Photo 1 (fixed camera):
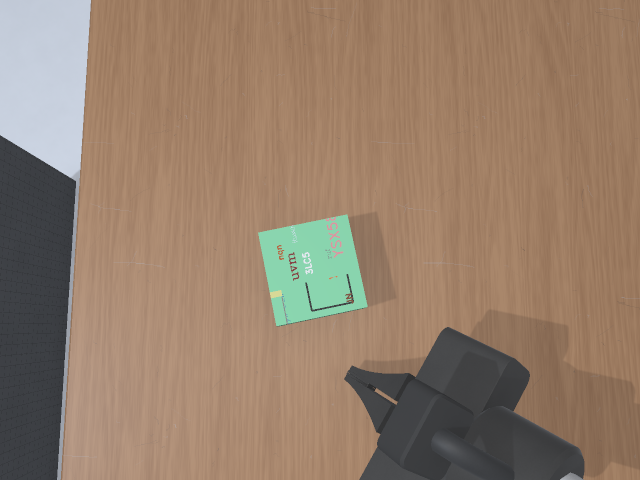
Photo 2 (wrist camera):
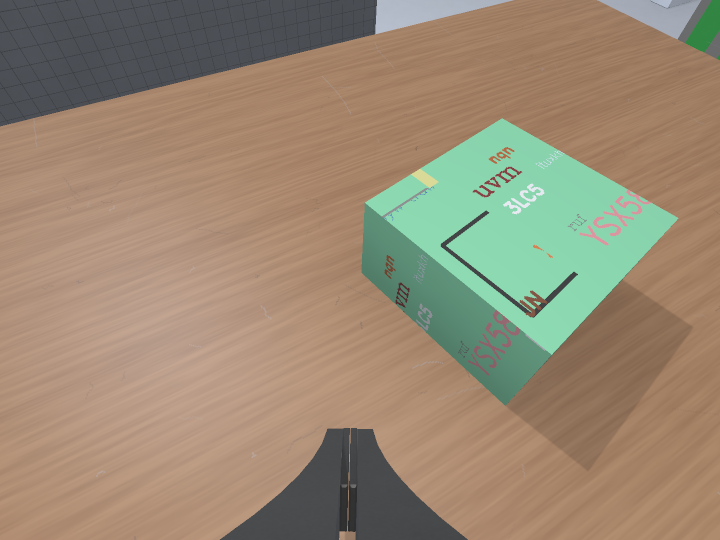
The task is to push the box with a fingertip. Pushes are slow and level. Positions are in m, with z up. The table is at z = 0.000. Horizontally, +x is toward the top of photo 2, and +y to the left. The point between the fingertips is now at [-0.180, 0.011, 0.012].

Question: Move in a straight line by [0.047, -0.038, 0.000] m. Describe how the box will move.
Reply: It slides along with almost no turn.
